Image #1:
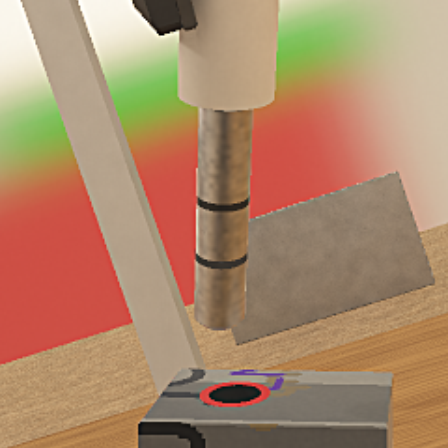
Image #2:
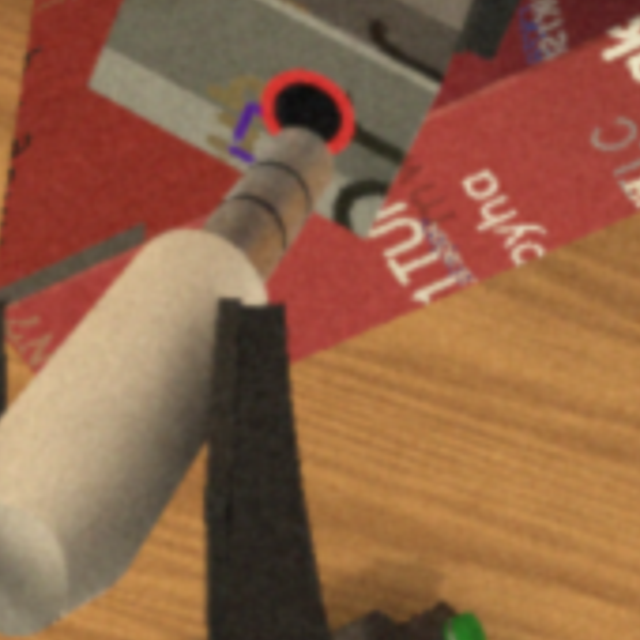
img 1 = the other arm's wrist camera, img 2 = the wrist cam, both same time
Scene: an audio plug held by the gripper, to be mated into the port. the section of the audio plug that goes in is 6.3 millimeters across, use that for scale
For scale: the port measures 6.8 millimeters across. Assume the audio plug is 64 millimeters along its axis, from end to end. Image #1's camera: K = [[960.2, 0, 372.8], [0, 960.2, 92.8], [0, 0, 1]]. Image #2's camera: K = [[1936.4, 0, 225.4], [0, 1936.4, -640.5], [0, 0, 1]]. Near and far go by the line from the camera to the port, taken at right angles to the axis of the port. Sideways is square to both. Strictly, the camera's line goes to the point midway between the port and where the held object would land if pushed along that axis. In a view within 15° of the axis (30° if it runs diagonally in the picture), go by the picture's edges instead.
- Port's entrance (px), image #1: (235, 394)
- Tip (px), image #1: (219, 321)
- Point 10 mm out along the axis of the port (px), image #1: (234, 318)
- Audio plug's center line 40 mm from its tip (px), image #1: (229, 12)
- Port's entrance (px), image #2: (307, 113)
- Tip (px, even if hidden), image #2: (301, 160)
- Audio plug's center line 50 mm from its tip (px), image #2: (99, 442)
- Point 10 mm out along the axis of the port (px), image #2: (277, 179)
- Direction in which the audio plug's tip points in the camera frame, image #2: [0.29, 0.04, 0.95]
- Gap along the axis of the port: 11 mm
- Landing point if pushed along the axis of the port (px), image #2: (332, 92)
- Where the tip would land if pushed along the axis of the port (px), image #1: (220, 403)

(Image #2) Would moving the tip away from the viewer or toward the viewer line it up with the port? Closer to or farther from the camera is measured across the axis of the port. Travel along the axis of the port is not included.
Away

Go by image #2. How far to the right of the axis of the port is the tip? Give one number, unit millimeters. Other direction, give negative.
1

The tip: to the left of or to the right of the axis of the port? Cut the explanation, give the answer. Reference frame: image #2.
Right

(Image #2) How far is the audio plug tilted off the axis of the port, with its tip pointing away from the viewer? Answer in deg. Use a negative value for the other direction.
14

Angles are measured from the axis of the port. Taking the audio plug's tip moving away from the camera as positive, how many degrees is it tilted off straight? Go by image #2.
14°
